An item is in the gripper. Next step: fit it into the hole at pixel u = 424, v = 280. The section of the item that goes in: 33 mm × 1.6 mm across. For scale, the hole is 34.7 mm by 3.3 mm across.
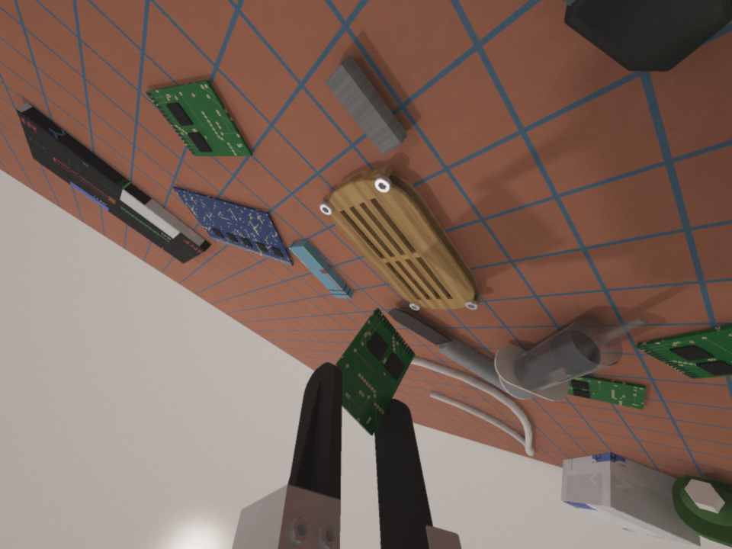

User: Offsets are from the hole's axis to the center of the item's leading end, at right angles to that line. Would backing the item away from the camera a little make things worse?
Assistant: Yes
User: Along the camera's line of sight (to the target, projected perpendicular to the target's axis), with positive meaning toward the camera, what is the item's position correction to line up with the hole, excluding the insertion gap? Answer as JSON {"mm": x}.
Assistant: {"mm": 5}
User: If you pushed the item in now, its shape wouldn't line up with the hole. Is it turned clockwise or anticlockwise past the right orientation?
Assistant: It's turned anticlockwise past it.
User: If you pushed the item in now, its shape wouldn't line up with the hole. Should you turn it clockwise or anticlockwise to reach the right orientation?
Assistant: Turn it clockwise.
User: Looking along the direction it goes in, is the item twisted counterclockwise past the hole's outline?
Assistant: Yes.
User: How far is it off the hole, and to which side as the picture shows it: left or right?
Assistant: 4 mm to the left
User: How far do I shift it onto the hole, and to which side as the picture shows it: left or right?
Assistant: 4 mm to the right
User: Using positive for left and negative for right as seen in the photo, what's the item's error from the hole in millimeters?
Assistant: +4 mm
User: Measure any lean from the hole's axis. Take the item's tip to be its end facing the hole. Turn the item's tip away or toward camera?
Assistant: toward
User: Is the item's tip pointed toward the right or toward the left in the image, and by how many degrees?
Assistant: Toward the right, 8.1°
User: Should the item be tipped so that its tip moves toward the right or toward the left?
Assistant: Its tip should move toward the left.
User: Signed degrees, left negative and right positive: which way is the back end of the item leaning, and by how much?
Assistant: -8.1°
